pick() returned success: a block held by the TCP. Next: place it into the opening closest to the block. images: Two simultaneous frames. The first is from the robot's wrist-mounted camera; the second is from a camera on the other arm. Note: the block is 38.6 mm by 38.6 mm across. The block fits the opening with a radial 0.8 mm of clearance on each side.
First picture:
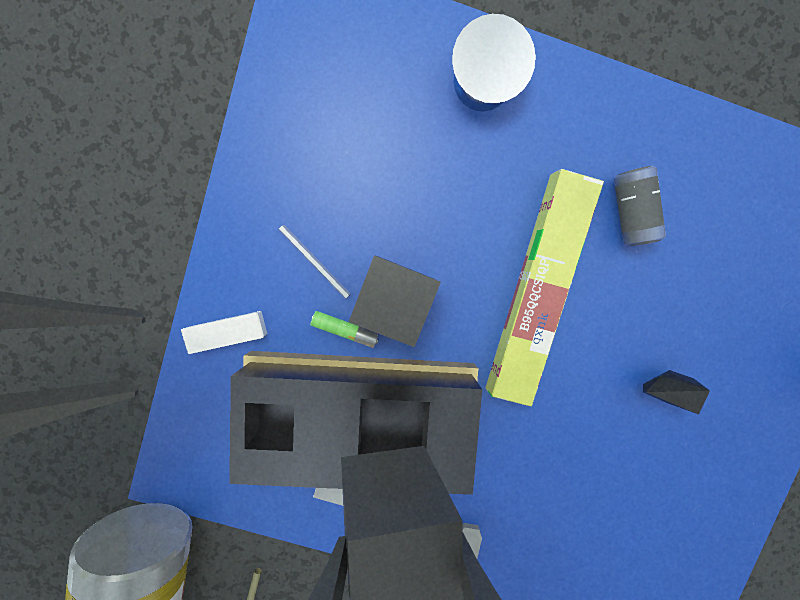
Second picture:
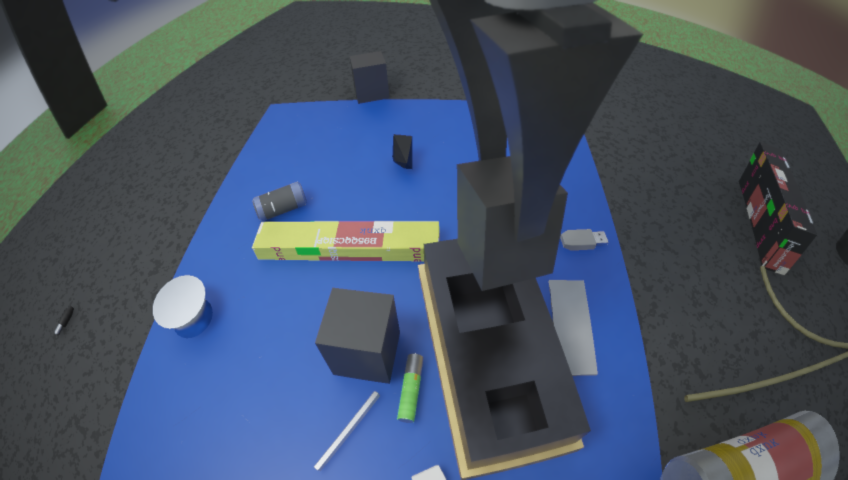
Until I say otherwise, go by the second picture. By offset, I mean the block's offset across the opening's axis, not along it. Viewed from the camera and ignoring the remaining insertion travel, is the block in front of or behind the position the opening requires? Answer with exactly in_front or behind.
in_front

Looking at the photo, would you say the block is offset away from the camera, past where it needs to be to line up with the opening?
No

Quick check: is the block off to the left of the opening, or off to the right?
It's off to the right.

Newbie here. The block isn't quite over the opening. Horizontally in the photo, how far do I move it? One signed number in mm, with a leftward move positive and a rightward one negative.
+6.6 mm

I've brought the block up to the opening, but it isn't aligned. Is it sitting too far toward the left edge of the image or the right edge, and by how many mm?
The right edge, 6.6 mm

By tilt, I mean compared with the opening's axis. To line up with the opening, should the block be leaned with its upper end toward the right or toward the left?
Its upper end should be leaned toward the right.

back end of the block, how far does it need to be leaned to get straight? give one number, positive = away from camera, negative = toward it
-9.9°

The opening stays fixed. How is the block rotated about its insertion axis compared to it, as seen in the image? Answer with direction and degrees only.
counterclockwise 5.1 degrees

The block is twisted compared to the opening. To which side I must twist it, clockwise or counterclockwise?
Clockwise

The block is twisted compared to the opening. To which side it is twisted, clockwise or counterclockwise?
Counterclockwise
